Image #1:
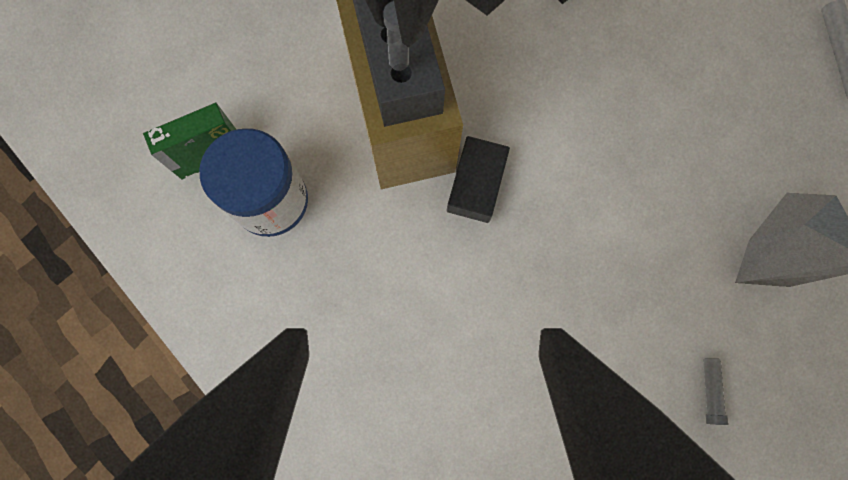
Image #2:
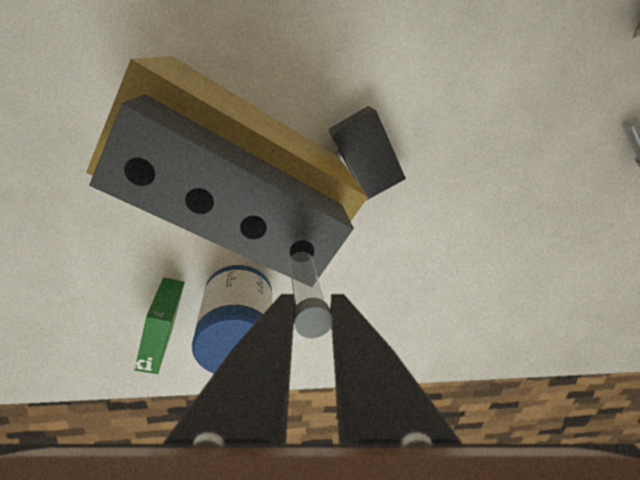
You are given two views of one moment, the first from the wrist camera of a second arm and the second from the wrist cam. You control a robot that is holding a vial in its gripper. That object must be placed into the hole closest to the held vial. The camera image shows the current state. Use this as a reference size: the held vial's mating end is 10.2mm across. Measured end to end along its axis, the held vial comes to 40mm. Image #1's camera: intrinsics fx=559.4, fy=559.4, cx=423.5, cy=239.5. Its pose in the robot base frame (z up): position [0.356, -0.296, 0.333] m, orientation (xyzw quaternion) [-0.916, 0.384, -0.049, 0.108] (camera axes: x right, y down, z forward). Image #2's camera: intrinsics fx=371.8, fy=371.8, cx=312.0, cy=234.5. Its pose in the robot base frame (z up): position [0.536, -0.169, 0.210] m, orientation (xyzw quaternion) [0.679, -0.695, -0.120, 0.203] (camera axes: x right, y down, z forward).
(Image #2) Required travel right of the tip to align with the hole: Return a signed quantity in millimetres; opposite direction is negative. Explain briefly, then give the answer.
Tip at [301, 261], hole at [302, 251]
Gap along the axis ≈ 8.8 mm
Pushed straight in, it lands at [299, 251]
Its miss has a component of 2.8 px left
Scale that way ≈ 2.32 px/mm
Offset = 2.8 / 2.32 = 1.2 mm
=> +1.2
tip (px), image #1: [398, 62]
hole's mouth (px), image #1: [401, 73]
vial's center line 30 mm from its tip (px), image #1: [397, 26]
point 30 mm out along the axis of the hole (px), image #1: [399, 39]
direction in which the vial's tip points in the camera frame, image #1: [-0.03, 0.24, 0.97]
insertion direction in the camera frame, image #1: [-0.01, 0.23, 0.97]
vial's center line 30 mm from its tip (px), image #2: [310, 305]
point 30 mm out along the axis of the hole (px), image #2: [309, 291]
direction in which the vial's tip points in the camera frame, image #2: [-0.13, -0.43, 0.90]
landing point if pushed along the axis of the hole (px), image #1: [399, 71]
